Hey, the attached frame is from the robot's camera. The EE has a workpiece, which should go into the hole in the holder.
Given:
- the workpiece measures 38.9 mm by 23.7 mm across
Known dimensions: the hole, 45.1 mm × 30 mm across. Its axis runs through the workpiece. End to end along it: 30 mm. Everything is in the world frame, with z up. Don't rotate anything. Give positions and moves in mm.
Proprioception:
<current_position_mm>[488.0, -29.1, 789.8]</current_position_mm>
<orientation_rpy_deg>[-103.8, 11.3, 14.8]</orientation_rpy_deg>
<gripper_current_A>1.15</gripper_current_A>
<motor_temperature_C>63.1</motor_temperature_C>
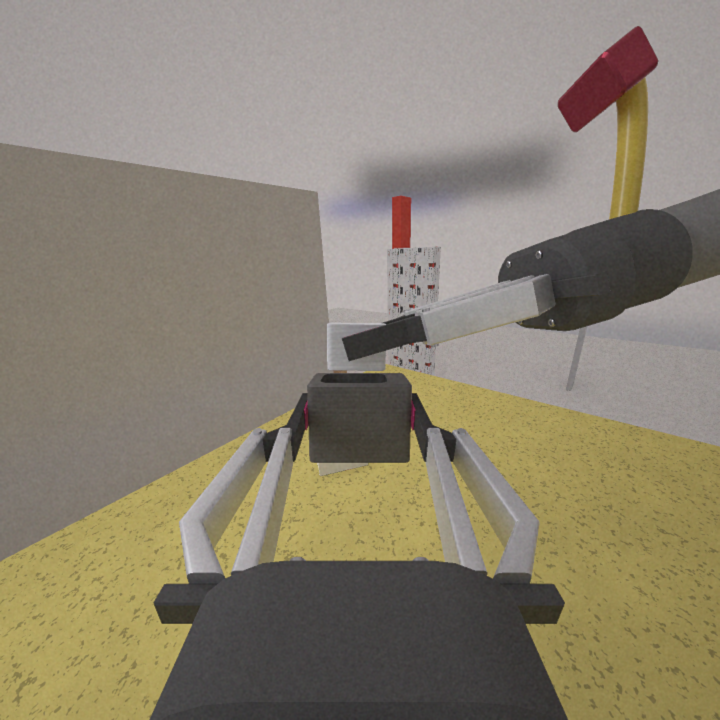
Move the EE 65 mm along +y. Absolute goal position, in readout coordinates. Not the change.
[488.0, 35.9, 789.8]
